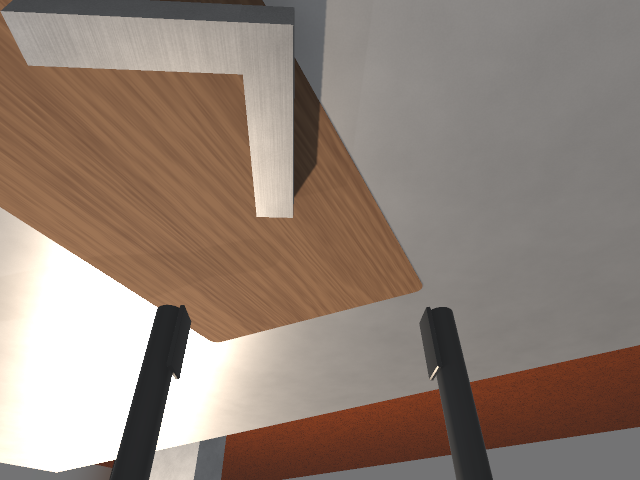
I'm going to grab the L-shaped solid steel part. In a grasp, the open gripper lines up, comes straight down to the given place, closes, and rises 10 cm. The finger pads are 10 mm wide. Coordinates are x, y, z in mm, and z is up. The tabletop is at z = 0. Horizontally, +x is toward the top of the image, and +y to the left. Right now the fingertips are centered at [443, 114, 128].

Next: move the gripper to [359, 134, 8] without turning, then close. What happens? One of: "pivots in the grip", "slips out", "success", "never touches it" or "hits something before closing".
never touches it

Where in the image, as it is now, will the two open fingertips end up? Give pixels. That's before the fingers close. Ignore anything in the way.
[222, 215] and [336, 217]
